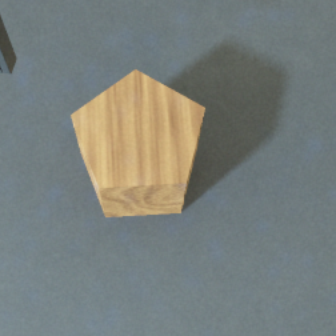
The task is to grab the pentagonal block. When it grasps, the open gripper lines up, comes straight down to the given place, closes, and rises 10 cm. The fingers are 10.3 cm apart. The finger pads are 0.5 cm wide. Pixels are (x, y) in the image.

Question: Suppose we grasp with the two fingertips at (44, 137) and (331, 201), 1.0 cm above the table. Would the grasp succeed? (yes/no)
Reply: yes
